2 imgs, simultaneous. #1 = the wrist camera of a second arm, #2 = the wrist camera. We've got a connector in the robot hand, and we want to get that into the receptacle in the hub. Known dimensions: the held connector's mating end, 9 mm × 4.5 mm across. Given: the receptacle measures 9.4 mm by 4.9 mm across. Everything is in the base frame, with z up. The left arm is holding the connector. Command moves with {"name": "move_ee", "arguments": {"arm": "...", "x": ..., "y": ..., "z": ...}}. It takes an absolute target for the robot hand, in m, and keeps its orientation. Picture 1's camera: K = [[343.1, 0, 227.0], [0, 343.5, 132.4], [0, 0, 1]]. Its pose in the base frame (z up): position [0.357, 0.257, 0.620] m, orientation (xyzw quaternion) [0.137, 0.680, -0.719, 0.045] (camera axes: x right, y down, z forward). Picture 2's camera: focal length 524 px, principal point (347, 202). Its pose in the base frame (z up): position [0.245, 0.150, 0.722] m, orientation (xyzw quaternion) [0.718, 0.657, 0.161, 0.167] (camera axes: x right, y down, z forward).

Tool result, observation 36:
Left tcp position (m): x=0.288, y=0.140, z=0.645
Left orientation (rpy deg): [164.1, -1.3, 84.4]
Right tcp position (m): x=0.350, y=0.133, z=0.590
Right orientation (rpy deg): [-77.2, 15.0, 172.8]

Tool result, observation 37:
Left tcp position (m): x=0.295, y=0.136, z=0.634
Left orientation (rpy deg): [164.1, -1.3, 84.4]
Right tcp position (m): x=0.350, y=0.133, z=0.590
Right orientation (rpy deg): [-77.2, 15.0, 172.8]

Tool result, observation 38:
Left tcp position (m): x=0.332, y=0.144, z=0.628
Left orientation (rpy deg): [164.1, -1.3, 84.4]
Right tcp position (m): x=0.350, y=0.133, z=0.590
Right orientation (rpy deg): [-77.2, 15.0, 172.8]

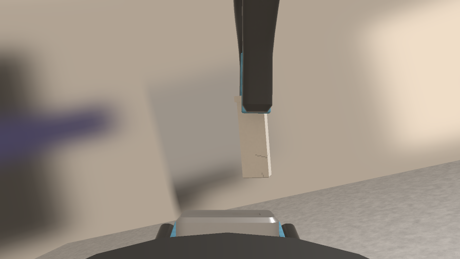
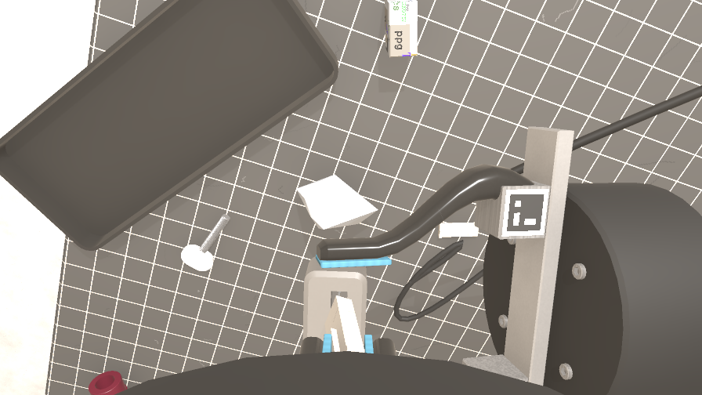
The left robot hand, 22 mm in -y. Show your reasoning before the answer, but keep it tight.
Now at x=0.332, y=0.144, z=0.628
Move by x=0.000, y=-0.022, z=0.000
x: 0.332 + 0.000 = 0.332
y: 0.144 - 0.022 = 0.122
z: 0.628 + 0.000 = 0.628
Final answer: {"name": "move_ee", "arguments": {"arm": "left", "x": 0.332, "y": 0.122, "z": 0.628}}

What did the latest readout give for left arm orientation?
[164.1, -1.3, 84.4]

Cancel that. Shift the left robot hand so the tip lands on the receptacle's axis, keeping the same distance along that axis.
{"name": "move_ee", "arguments": {"arm": "left", "x": 0.336, "y": 0.144, "z": 0.629}}
